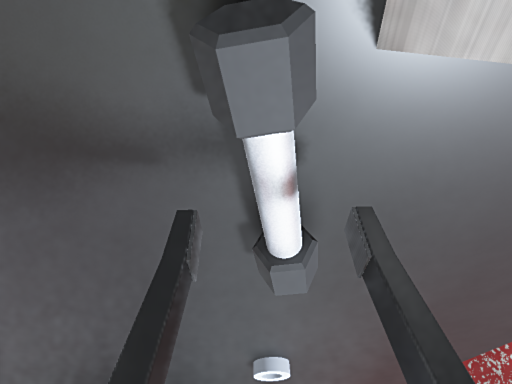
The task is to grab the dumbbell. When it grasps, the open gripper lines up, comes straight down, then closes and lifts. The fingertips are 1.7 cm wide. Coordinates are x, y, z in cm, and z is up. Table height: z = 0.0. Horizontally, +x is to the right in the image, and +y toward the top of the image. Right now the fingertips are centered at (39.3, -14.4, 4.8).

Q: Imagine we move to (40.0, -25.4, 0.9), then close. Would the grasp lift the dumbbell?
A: No
